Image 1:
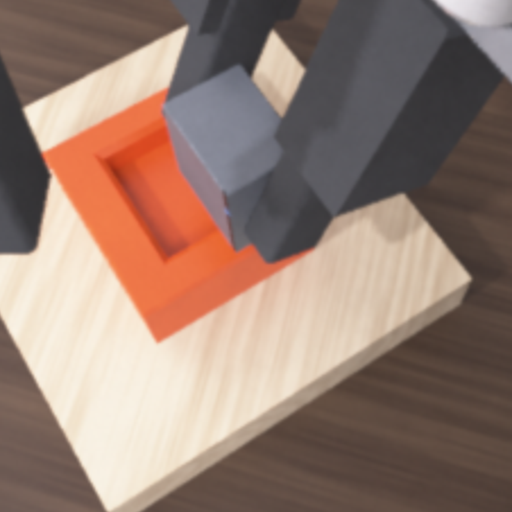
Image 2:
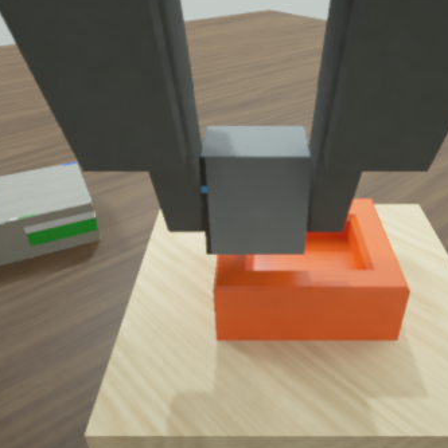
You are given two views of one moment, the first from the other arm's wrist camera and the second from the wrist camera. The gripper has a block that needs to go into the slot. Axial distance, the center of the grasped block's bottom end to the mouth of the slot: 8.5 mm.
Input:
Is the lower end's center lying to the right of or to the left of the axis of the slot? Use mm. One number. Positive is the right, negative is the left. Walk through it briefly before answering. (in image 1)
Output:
Lower end at (242, 191), slot at (180, 178)
Gap along the axis ≈ 8.5 mm
Pushed straight in, it lands at (244, 207)
Its miss has a component of 56.3 px to the right
Scale that way ≈ 3.92 px/mm
Offset = 56.3 / 3.92 = 14.4 mm
Answer: +14.4
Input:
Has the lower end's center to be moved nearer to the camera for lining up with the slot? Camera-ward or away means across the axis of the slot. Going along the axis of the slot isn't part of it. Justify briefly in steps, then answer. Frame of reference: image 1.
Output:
Image 1: lower end at (242, 191), slot at (180, 178)
Image 2: lower end at (255, 234), slot at (305, 239)
Let g be the gap along the axis, d the offset away from image 1's camera, and s the offset to the right in image 1
s ≈ 14.4 mm
In image 1 it looks -6.8 mm out along the axis: 0.5 g + 0.87 d - 0.06 s = -6.8
In image 2 it looks 0.3 mm out along the axis: 0.81 g - 0.13 d - 0.57 s = 0.3
Solving: g = 8.6 mm, d = -11.8 mm
Answer: no
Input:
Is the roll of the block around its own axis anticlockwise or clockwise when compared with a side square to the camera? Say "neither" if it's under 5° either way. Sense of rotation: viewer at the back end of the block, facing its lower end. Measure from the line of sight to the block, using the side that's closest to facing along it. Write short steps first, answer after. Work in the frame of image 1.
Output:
Across its lower end, its midline runs from (208, 210) to (275, 173)
Square to the camera, that would run from (203, 196) to (280, 186)
So it's rolled about 25° anticlockwise
Answer: anticlockwise
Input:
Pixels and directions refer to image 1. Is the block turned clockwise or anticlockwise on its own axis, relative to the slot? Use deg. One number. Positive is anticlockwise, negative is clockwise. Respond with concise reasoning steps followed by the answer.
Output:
Across its lower end, its midline runs from (208, 210) to (275, 173)
Matched to the slot, that would run from (208, 210) to (275, 173)
So it's rolled about 0°
Answer: 0
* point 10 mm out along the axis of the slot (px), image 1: (175, 159)
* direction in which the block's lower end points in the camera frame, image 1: [0.00, 0.42, 0.91]
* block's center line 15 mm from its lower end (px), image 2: (255, 190)
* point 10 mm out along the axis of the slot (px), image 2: (307, 213)
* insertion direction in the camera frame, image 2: [0.00, 0.83, 0.56]
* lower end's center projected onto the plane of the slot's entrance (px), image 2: (255, 257)
